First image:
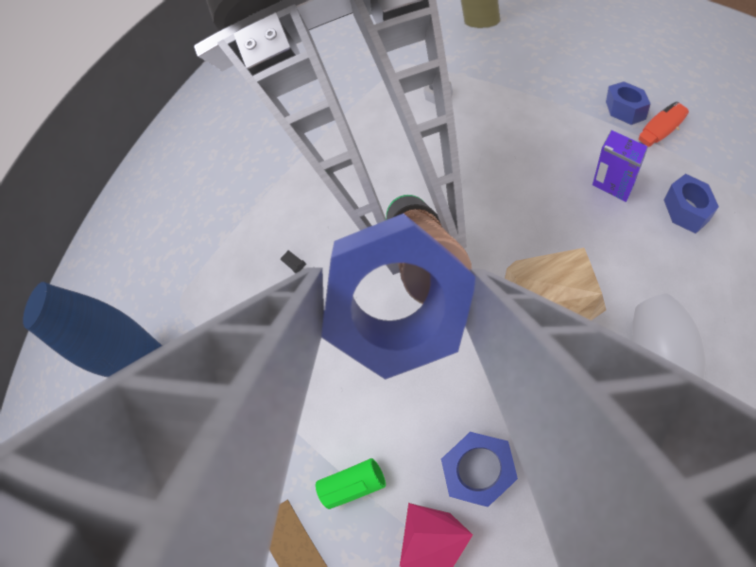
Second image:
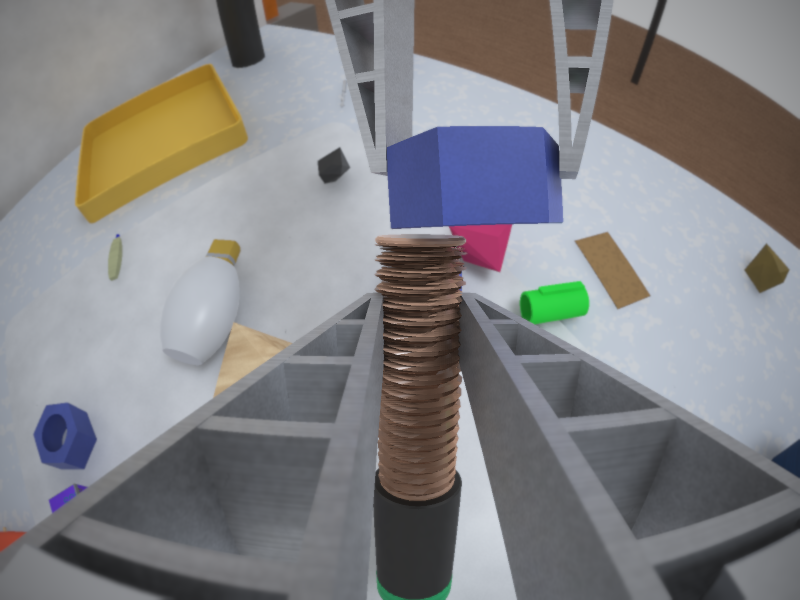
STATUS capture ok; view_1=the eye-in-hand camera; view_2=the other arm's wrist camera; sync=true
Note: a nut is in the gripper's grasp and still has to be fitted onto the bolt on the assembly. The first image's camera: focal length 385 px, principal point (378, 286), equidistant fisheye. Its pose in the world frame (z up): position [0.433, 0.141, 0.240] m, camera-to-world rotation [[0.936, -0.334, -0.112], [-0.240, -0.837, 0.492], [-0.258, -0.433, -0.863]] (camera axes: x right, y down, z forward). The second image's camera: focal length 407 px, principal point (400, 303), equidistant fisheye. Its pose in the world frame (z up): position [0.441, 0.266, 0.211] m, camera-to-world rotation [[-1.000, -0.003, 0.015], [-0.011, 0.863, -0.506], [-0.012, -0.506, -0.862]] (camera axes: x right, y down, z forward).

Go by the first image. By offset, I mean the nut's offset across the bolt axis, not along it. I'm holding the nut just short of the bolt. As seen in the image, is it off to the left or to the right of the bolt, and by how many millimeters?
To the left, 15 mm
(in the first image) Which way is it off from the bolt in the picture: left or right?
Left
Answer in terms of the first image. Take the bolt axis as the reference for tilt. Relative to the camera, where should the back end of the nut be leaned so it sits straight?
Toward the camera
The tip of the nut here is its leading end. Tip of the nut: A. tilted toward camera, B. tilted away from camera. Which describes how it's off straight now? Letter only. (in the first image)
A
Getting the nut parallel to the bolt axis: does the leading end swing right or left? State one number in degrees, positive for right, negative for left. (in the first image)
3
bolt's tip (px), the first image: (437, 273)
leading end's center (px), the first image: (391, 283)
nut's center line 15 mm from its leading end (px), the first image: (396, 301)
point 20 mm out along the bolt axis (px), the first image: (448, 295)
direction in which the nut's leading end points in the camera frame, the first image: [-0.07, -0.33, 0.94]
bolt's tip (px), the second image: (420, 236)
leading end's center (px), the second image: (480, 225)
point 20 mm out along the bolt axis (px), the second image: (420, 157)
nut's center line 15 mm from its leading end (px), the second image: (476, 165)
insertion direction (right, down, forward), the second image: [0.00, 0.98, 0.21]
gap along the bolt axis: 3 mm
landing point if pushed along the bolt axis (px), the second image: (480, 237)
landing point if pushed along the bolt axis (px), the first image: (390, 280)
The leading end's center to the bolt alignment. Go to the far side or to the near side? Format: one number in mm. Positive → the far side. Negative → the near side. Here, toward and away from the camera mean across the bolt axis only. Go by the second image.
2
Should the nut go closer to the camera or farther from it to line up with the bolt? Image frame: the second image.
Farther
